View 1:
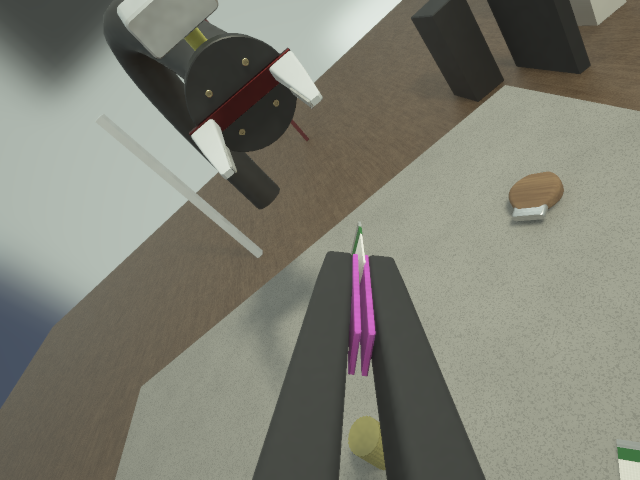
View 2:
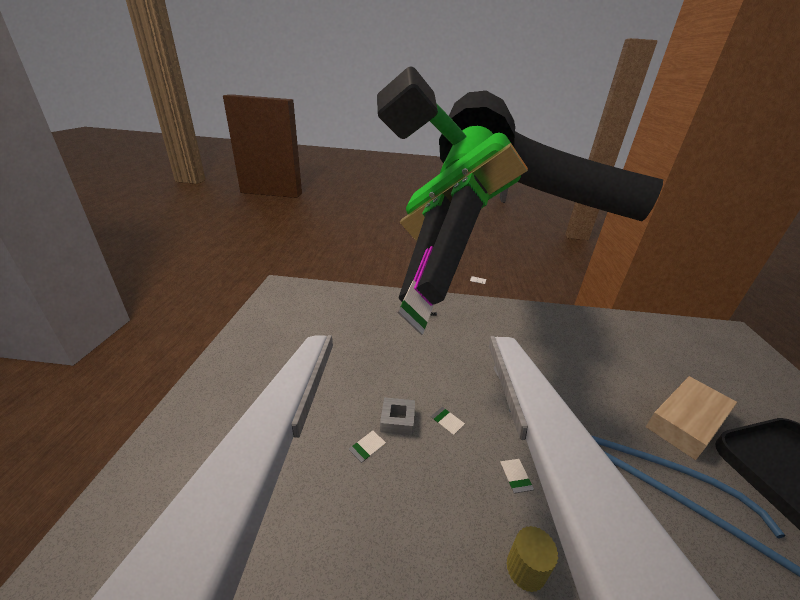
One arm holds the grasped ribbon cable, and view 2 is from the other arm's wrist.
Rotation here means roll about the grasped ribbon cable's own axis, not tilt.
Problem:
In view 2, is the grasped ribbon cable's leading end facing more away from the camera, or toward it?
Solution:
Toward
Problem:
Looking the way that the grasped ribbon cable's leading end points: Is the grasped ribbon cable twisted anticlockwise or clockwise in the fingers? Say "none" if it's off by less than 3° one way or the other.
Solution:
Clockwise
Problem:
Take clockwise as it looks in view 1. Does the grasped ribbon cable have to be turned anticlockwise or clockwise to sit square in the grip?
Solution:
Anticlockwise
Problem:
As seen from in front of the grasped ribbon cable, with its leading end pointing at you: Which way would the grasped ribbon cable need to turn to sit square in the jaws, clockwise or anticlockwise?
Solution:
Clockwise
